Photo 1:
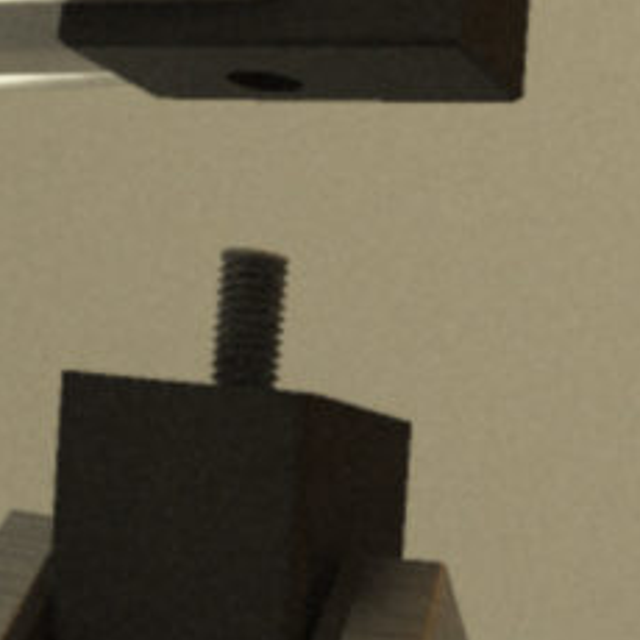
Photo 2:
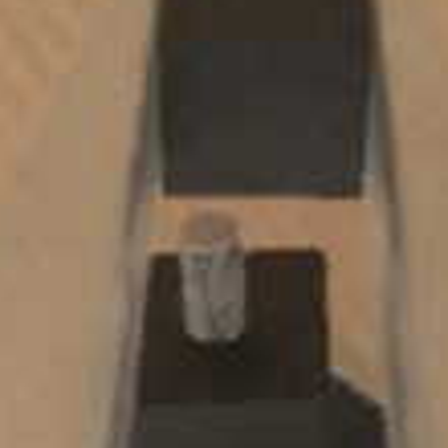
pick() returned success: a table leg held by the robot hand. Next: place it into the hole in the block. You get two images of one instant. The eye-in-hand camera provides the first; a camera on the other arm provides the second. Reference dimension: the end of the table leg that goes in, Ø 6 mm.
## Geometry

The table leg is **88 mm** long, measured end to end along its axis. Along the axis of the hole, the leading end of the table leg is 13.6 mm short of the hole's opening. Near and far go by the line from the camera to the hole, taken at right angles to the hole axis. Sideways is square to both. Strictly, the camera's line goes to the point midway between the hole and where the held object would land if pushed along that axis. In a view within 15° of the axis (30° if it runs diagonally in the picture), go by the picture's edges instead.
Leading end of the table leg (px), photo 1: (255, 255)
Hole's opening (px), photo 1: (264, 81)
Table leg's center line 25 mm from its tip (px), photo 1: (233, 564)
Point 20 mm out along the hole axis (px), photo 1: (242, 329)
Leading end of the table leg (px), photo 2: (209, 229)
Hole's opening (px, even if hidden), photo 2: (247, 106)
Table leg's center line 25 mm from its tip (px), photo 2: (225, 418)
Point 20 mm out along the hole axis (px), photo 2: (245, 274)
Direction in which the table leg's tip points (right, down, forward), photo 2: [0.00, -0.84, -0.54]
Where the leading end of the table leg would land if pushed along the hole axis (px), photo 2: (208, 112)
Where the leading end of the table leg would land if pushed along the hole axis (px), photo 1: (270, 92)
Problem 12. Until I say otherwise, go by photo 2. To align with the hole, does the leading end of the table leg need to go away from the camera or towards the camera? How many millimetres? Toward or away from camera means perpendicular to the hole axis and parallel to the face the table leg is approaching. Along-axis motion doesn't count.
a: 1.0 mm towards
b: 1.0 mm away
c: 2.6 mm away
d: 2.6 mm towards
b
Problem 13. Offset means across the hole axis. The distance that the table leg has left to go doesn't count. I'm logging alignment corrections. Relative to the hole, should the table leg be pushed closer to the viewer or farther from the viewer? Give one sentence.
It should be pushed farther from the viewer.
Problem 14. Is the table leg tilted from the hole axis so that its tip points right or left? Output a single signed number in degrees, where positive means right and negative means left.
-3.5
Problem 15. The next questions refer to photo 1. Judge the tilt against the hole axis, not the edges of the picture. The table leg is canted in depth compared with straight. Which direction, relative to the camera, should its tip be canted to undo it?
Toward the camera
